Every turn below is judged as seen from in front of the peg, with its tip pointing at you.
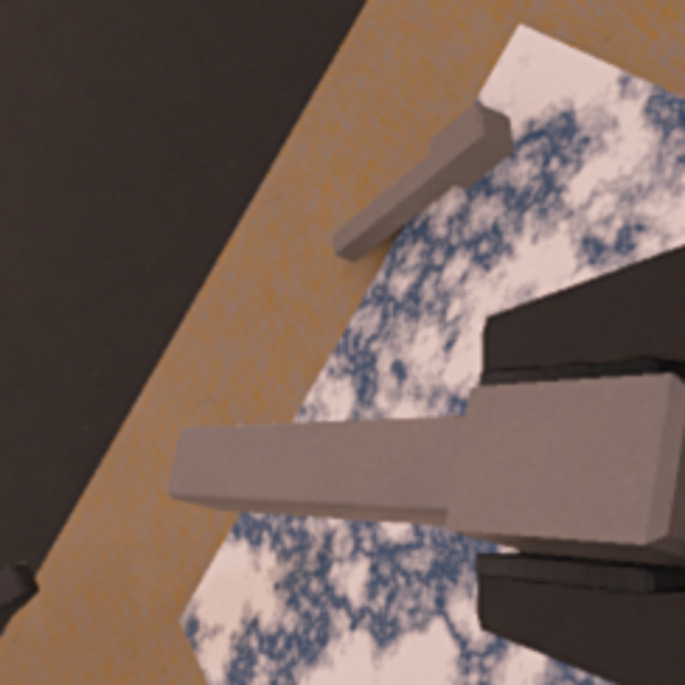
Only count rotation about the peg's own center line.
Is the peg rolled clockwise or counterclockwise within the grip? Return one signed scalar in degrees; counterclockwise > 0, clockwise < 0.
12
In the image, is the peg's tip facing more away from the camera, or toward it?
Away
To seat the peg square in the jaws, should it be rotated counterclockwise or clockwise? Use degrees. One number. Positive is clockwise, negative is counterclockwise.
12
